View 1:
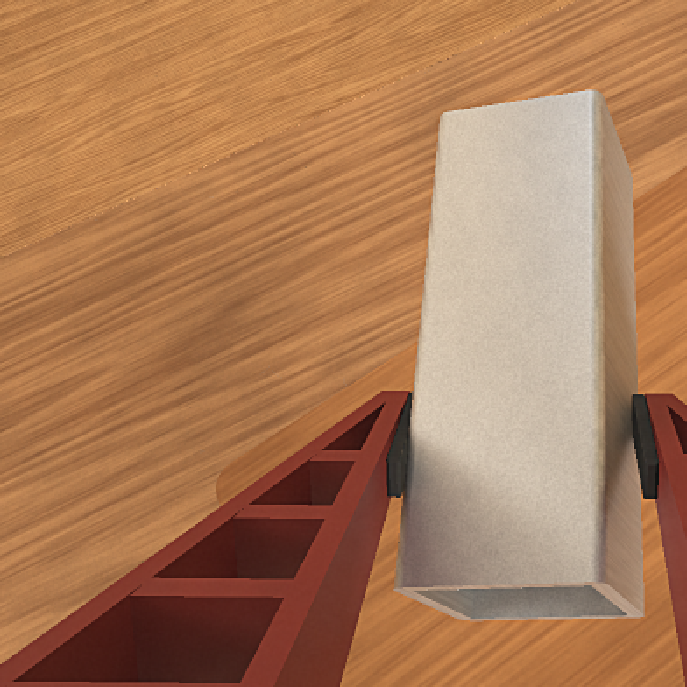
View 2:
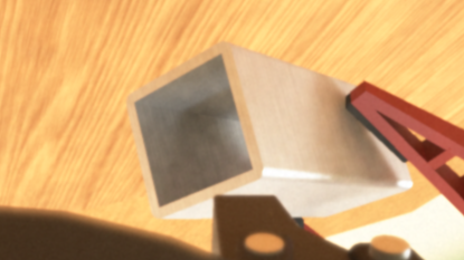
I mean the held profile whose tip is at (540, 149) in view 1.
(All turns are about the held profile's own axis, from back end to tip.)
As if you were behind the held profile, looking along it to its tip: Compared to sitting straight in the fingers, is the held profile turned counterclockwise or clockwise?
counterclockwise
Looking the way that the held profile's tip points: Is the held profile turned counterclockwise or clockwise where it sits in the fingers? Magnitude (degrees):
counterclockwise, 15.3°
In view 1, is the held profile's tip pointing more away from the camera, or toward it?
away
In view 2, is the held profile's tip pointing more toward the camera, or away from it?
toward
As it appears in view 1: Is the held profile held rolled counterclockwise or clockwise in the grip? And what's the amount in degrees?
counterclockwise, 15.3°
